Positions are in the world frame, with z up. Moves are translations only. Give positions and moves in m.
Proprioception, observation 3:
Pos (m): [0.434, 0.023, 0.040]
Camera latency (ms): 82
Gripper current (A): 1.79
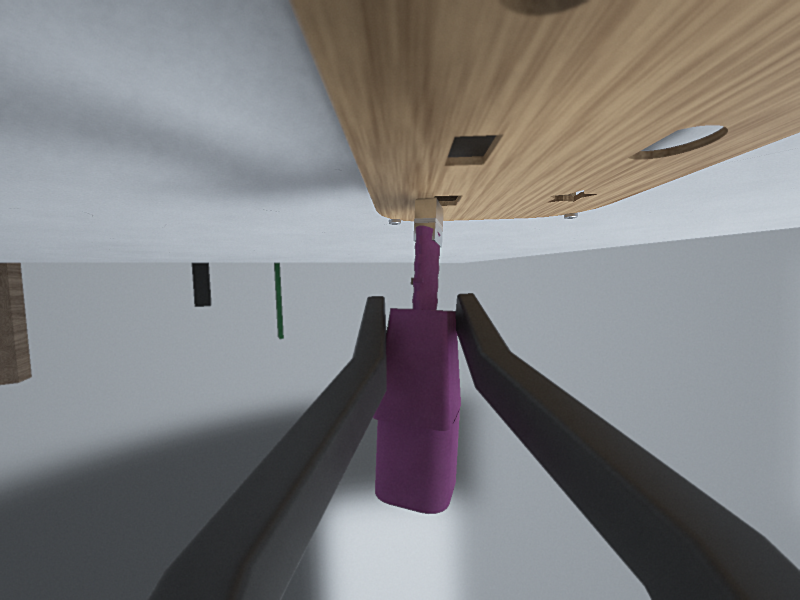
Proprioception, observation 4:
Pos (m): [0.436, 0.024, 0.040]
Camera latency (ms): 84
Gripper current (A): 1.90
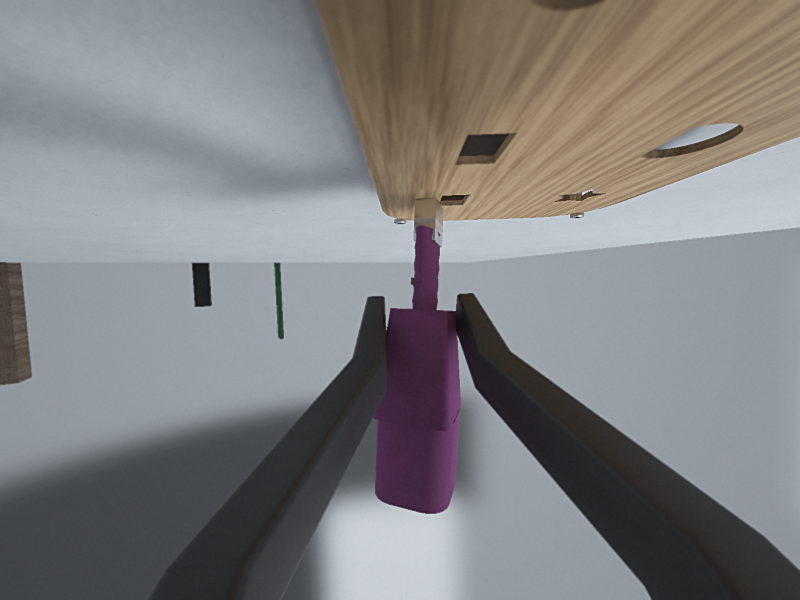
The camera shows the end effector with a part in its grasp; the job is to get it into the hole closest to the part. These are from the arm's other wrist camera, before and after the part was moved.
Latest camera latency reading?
84 ms
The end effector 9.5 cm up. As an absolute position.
[0.436, 0.024, 0.135]
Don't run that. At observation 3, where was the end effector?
[0.434, 0.023, 0.040]
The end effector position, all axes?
[0.436, 0.024, 0.040]
